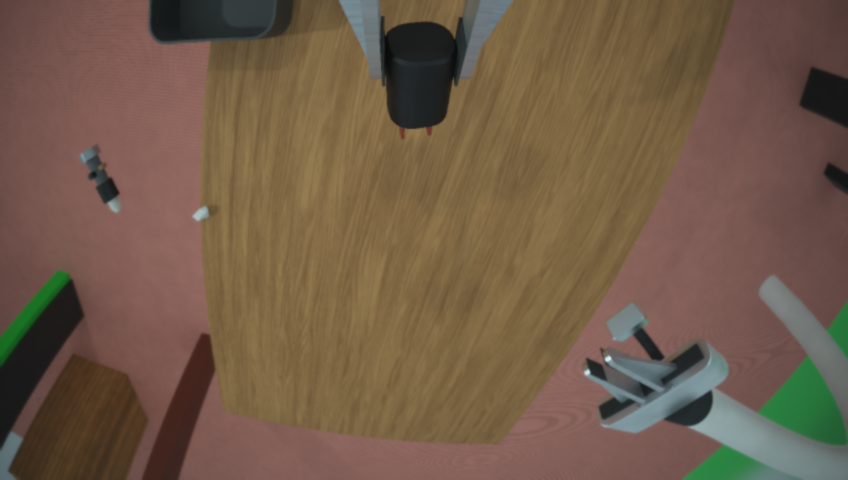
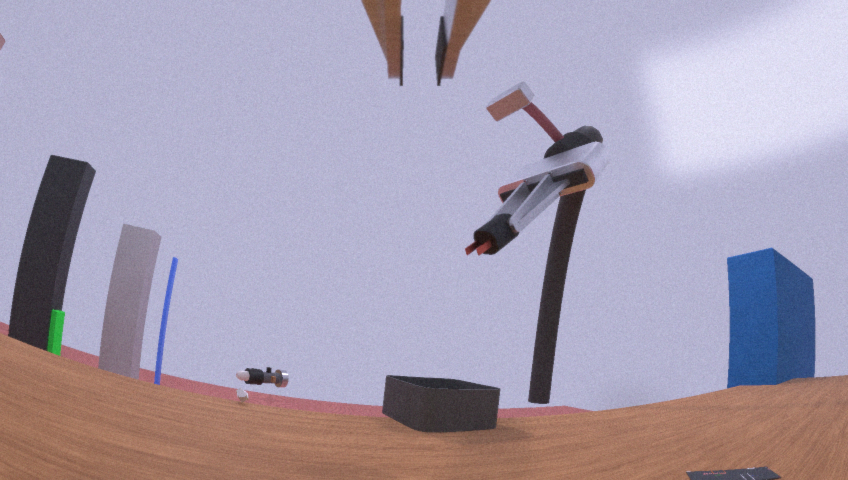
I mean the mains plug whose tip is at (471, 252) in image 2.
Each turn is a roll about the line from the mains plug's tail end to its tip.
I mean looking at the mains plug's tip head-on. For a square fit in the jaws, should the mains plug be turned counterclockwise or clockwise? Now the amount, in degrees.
9 deg counterclockwise

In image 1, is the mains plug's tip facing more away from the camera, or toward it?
Away

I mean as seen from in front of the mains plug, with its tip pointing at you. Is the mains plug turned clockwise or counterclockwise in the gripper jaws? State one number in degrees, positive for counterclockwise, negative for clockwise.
-9

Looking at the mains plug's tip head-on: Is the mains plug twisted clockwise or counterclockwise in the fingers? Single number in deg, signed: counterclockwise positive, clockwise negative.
-9
